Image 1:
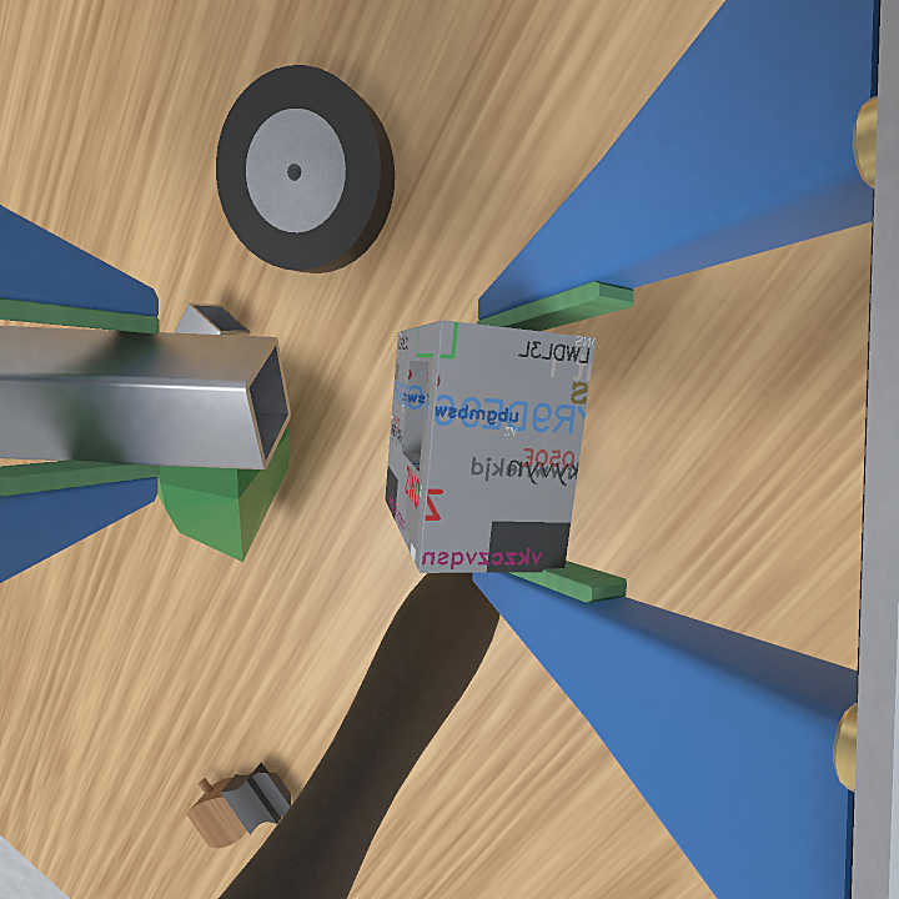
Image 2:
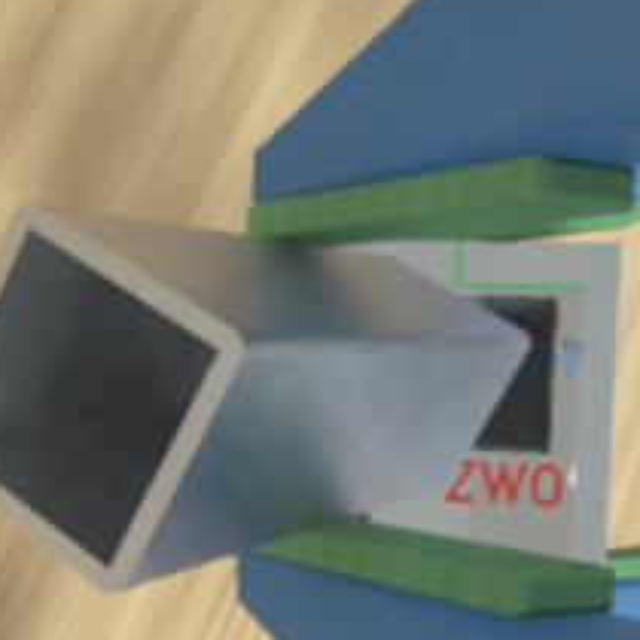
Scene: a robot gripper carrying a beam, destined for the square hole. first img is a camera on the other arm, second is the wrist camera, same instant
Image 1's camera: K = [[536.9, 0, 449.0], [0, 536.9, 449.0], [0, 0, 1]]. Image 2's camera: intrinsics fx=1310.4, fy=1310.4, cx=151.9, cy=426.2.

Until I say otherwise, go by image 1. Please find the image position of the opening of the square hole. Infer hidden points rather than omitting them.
(414, 412)
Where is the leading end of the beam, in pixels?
(270, 402)
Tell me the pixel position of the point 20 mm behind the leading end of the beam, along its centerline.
(137, 396)
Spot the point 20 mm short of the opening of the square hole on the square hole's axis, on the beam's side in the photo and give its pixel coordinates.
(276, 402)
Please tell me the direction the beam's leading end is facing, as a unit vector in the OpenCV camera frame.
[1.00, 0.04, 0.00]
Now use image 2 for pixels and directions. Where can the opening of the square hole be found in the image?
(473, 372)
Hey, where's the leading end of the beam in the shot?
(412, 371)
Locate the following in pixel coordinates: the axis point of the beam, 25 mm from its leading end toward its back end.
(289, 380)
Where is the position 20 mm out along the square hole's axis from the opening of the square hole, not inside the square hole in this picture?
(464, 368)
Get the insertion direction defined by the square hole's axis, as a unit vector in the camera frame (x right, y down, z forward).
[0.27, -0.02, 0.96]
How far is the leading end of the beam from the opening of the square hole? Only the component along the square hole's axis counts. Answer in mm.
21.1 mm
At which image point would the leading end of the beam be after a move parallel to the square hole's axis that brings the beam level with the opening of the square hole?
(429, 375)
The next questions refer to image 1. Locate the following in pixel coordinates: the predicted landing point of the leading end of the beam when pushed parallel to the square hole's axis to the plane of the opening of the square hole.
(409, 412)
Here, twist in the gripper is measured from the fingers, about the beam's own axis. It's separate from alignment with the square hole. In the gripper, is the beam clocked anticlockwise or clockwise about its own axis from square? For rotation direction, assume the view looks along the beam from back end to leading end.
clockwise
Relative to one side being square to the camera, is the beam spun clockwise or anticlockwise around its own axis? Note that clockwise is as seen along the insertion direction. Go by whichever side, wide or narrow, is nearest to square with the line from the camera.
clockwise
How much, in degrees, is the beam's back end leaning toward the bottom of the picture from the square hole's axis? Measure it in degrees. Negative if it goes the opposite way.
2
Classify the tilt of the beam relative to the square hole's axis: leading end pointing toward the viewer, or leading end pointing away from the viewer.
toward
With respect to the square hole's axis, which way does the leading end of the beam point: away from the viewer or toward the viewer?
toward
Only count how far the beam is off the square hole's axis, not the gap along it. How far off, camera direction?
4.3 mm too far from the camera.
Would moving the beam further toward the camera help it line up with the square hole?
Yes
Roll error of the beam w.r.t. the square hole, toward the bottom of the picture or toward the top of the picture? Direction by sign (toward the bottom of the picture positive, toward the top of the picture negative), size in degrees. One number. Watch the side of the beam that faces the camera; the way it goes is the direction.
28
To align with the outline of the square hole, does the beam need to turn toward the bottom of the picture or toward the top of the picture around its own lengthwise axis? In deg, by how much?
28° up
